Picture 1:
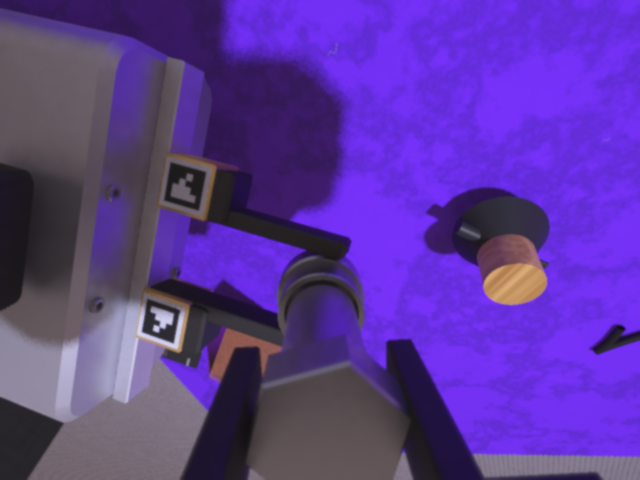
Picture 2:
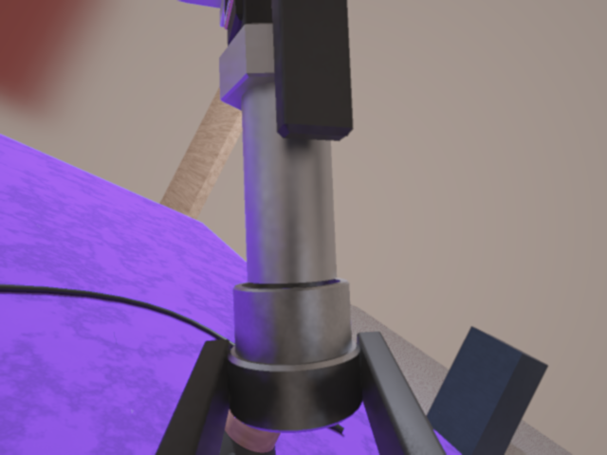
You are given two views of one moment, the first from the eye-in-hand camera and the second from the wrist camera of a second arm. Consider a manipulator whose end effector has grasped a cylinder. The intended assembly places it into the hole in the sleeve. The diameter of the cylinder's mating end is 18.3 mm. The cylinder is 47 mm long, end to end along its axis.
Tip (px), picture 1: (321, 317)
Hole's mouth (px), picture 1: (321, 315)
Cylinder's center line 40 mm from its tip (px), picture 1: (326, 412)
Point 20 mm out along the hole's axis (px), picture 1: (323, 351)
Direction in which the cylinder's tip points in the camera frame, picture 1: [-0.01, -0.21, 0.98]
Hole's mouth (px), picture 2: (291, 282)
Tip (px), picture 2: (292, 278)
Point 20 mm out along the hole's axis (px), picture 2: (287, 185)
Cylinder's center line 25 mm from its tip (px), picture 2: (287, 157)
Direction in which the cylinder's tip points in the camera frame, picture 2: [0.04, 1.00, -0.05]
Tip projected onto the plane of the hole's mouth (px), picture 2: (292, 282)
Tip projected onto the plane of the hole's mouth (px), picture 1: (321, 316)
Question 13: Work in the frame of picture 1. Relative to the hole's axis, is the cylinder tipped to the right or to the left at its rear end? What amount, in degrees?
0.0°
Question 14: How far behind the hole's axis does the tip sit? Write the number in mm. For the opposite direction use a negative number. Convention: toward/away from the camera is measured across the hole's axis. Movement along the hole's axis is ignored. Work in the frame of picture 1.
+0.2
